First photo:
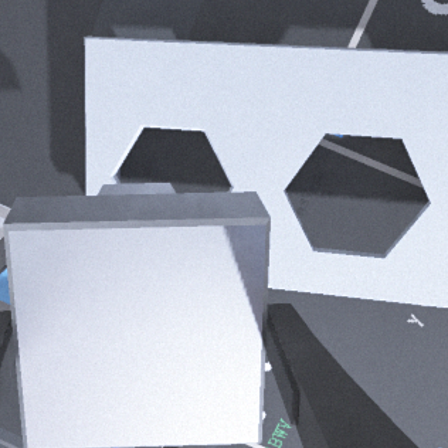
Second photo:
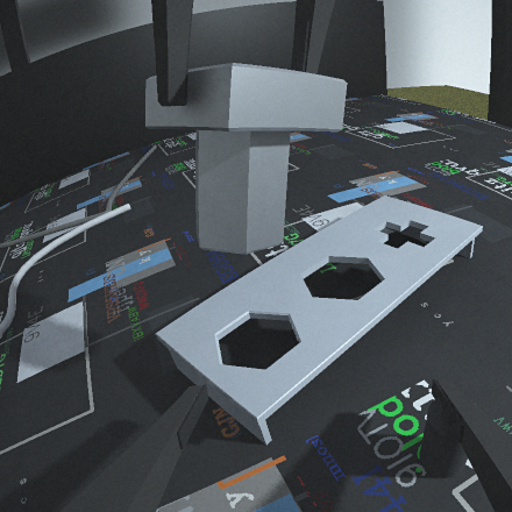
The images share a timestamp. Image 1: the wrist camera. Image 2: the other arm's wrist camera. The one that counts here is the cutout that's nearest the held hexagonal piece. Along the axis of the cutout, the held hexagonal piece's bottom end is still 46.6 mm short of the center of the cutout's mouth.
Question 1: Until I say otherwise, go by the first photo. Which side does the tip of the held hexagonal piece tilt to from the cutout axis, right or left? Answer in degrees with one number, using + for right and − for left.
-15
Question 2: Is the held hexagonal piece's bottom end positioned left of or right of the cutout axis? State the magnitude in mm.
Right, 1.1 mm
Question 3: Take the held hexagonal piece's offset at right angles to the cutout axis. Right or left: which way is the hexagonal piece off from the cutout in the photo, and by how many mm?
Right, 1.1 mm
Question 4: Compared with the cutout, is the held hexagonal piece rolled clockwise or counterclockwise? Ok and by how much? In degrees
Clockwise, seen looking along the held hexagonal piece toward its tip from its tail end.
Counterclockwise, 2°
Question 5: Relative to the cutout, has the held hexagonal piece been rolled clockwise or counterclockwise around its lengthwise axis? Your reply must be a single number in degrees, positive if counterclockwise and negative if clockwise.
2
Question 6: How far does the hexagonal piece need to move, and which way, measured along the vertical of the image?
1.9 mm toward the top
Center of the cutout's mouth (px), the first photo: (171, 181)
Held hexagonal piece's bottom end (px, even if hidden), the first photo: (137, 236)
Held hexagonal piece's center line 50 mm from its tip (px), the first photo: (139, 324)
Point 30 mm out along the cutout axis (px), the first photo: (148, 209)
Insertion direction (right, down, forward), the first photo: [0.23, -0.33, 0.91]
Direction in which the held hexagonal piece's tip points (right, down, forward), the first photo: [-0.02, -0.35, 0.94]
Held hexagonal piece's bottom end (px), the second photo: (238, 240)
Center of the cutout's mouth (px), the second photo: (256, 337)
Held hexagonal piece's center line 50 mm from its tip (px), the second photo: (243, 96)
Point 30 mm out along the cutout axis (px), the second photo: (241, 278)
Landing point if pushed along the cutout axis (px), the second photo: (261, 337)
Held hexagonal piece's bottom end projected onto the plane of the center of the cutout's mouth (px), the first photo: (174, 187)
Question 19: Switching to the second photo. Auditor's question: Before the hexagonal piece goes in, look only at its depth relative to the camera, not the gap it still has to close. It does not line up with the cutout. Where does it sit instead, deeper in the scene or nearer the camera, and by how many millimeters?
Nearer the camera, 1.0 mm
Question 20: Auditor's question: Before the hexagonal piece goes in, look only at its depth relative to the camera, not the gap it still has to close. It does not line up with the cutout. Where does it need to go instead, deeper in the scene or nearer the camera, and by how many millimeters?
Deeper in the scene, 1.0 mm
